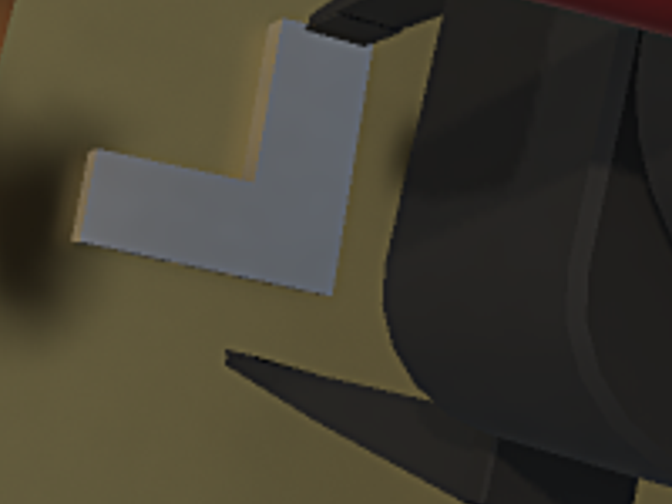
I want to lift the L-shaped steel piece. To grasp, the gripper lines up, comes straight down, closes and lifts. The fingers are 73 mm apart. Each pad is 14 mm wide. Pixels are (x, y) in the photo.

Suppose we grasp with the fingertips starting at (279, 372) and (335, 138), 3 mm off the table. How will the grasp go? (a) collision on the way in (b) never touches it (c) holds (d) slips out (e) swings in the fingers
a
